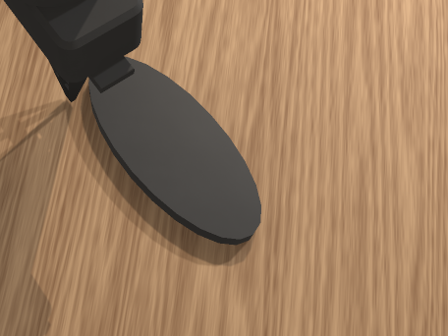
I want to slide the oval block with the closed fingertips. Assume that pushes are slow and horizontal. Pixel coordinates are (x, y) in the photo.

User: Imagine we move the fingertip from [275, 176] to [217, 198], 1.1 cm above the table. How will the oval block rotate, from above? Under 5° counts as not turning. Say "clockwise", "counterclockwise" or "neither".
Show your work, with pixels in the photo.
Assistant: In the photo, it goes mostly left.
The center of mass is at [171, 146].
The push's line passes below the center of mass.
Pushing left, below the center of mass, turns it clockwise.
Answer: clockwise
